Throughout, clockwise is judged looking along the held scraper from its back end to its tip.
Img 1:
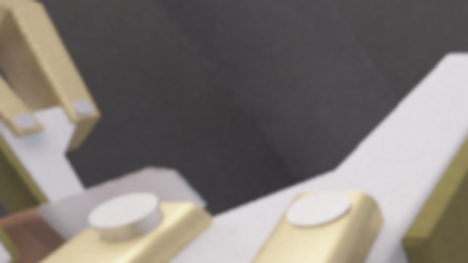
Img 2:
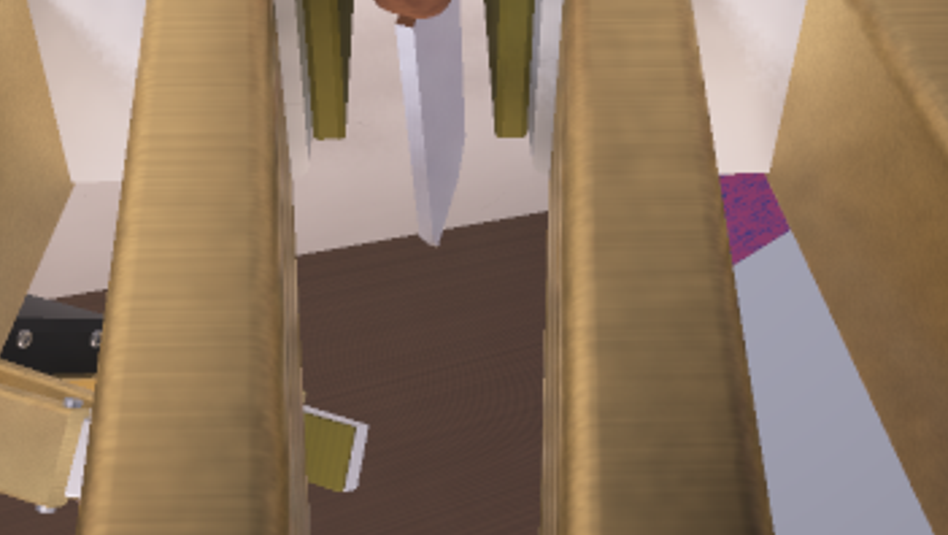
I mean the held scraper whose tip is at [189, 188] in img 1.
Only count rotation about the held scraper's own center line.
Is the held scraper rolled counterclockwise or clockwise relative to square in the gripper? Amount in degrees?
clockwise, 18 degrees
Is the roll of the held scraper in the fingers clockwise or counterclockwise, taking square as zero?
clockwise
